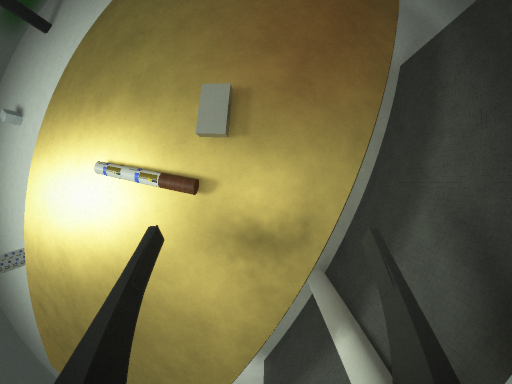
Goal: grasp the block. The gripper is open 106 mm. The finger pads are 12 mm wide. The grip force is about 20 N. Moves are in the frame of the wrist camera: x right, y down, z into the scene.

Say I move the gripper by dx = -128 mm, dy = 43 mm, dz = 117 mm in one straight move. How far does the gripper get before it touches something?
About 168 mm

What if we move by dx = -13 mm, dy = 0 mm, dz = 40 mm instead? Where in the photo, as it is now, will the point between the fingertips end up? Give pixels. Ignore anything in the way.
[241, 224]

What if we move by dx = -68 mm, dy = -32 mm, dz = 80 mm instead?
[184, 181]
